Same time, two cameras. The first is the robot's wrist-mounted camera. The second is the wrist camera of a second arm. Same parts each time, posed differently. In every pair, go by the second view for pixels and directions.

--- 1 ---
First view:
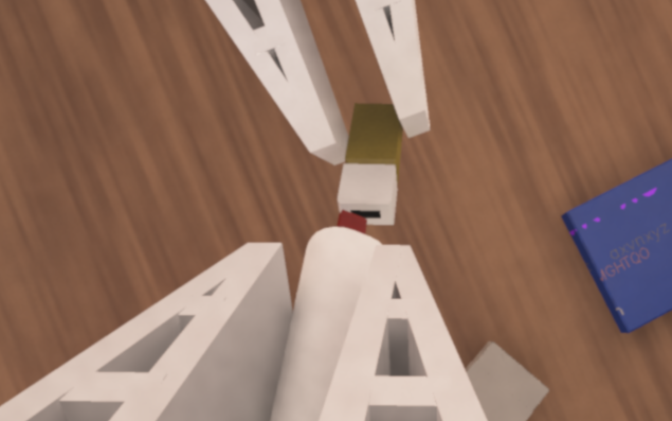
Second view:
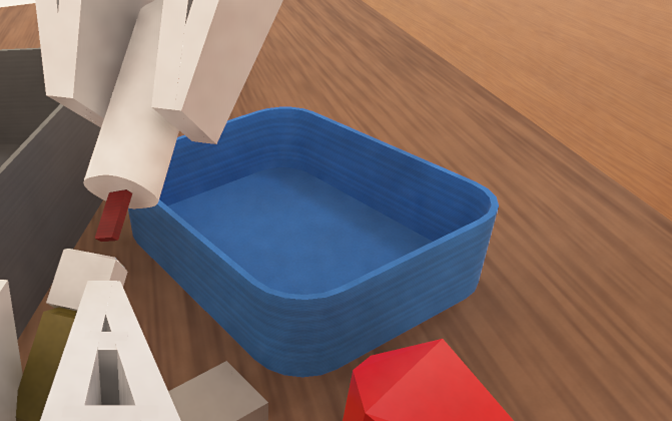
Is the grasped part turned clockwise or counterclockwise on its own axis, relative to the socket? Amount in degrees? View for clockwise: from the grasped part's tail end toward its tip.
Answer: 30° clockwise
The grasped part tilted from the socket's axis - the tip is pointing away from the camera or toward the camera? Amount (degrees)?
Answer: 0°
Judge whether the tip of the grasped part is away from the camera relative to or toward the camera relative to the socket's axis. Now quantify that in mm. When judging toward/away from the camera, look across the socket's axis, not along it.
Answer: 2.2 mm toward
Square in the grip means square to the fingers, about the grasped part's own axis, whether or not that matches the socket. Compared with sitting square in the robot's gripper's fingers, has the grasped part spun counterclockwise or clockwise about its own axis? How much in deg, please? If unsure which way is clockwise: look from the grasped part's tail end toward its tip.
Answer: 30° clockwise
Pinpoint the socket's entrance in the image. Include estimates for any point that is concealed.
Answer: [96, 258]

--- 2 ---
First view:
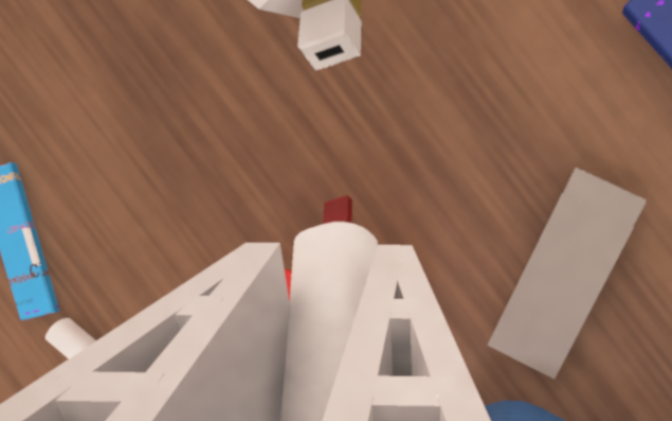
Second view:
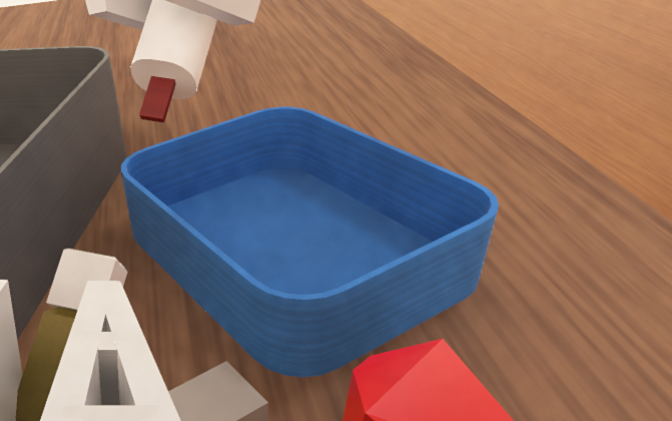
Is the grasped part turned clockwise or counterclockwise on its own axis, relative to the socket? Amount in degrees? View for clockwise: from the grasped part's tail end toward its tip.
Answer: 4° counterclockwise
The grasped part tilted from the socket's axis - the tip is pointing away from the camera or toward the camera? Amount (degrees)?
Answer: 0°
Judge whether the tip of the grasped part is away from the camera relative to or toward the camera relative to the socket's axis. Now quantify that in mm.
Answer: 3.6 mm away
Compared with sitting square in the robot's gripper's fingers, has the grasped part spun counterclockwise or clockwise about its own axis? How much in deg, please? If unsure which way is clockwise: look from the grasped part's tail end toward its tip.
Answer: 25° counterclockwise
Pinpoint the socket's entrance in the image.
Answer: [96, 258]
